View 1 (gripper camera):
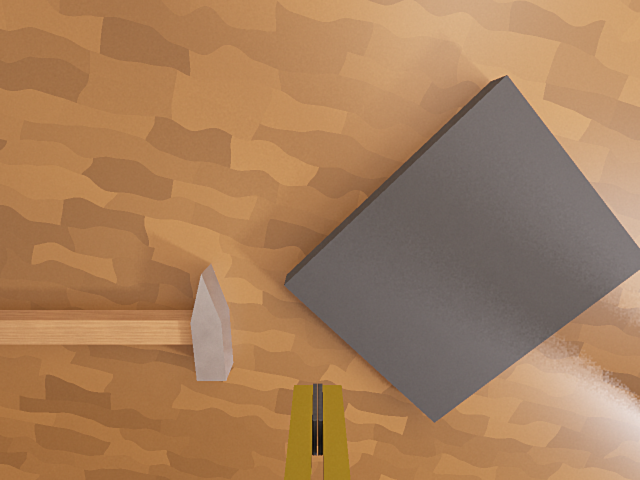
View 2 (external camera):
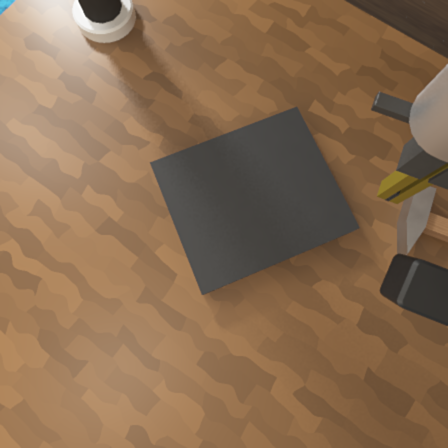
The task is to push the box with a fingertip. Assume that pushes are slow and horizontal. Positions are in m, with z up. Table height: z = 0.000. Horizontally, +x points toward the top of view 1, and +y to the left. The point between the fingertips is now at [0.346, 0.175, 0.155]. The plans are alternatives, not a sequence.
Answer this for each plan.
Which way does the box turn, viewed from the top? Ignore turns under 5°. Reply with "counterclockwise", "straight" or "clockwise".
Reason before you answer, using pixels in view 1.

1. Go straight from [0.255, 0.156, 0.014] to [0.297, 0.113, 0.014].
Center of mass: [459, 268]
Path: [340, 370] to [392, 326]
Looking along the push, its line passes 0.001 m left of the center of mass.
That leaves almost no lever to turn it.
Answer: straight

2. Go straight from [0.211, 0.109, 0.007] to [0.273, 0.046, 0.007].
Center of mass: [459, 268]
Path: [389, 405] to [464, 347]
Looking along the push, its line passes 0.063 m right of the center of mass.
Pushing on the right turns it counterclockwise.
Answer: counterclockwise

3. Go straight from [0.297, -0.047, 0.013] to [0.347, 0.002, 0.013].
Center of mass: [459, 268]
Path: [581, 325] to [533, 270]
Looking along the push, its line passes 0.041 m right of the center of mass.
Pushing on the right turns it counterclockwise.
Answer: counterclockwise
